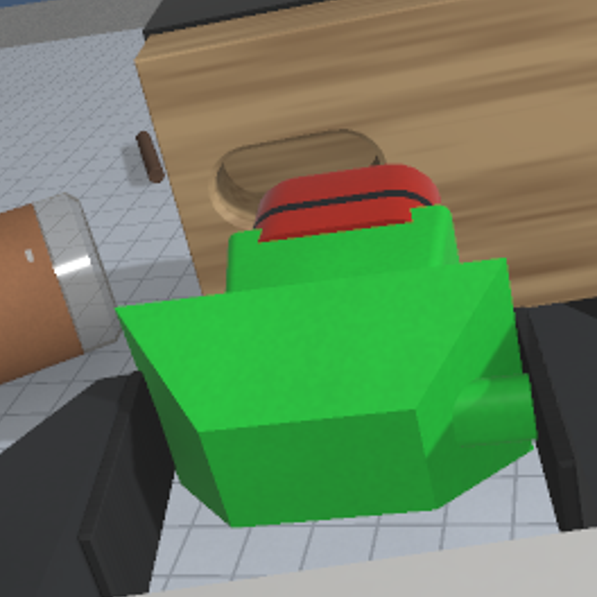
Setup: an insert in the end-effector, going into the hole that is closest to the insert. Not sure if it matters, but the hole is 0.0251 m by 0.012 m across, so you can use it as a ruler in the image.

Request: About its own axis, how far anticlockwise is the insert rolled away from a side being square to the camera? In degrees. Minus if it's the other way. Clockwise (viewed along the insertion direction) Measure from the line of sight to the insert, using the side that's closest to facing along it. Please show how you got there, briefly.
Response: Across its tip, its midline runs from (265, 218) to (434, 194)
Square to the camera, that would run from (263, 196) to (435, 216)
So it's rolled about 17° anticlockwise
Answer: 17

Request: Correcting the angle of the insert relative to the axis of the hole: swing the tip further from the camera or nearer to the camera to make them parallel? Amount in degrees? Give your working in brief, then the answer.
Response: If it were straight, the insert would be seen about 25° from end-on
It's seen about 31° from end-on
Its back end leans 31 - 25 = 6° further from the camera, so its tip points nearer to the camera
Answer: further, 6°

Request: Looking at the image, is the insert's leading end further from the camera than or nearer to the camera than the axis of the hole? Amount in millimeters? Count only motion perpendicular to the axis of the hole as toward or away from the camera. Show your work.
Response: Tip at (349, 206), hole at (297, 180)
Gap along the axis ≈ 14.8 mm
Pushed straight in, it lands at (348, 163)
Its miss has a component of 19.2 px nearer to the camera
Scale that way ≈ 6.18 px/mm
Offset = 19.2 / 6.18 = 3.1 mm
Answer: nearer, 3.1 mm

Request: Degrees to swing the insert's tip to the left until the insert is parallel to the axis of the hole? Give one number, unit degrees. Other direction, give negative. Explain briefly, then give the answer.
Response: Tip at (349, 206)
30 mm back along its center line: (333, 347)
If it were straight, that would be at (350, 326)
The difference has a component of 16.6 px to the left
At about 9.24 px/mm, that's 16.6 / 9.24 = 1.8 mm
Its back end leans asin(1.8 / 30) = 3° that way, so its tip points to the right
Answer: 3

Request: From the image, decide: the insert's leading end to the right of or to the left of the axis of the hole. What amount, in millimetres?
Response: right, 7.4 mm

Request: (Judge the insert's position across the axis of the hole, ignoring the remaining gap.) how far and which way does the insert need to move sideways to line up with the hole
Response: 7.4 mm left
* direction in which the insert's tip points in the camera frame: [0.07, -0.49, 0.87]
